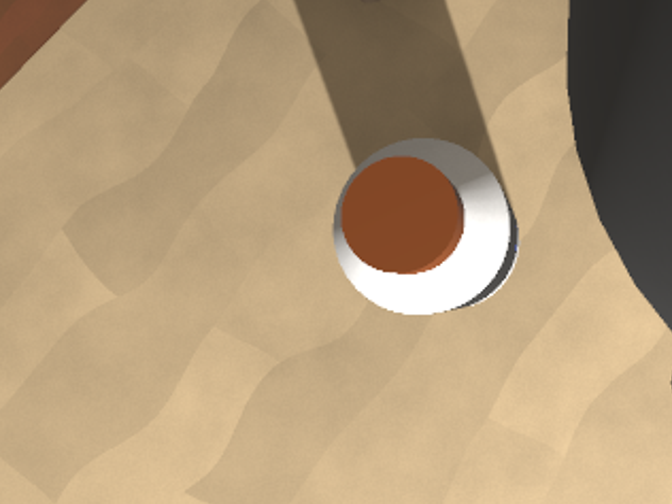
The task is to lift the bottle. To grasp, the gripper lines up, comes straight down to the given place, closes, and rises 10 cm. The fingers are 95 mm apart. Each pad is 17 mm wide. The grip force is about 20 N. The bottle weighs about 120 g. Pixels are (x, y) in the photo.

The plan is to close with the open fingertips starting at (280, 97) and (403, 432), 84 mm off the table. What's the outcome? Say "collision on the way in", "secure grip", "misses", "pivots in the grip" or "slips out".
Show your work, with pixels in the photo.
Way in: clear.
The fingers overlap it by 24 mm from their tips.
They meet a corner or a slope.
That's too steep for friction to hold.
Answer: slips out
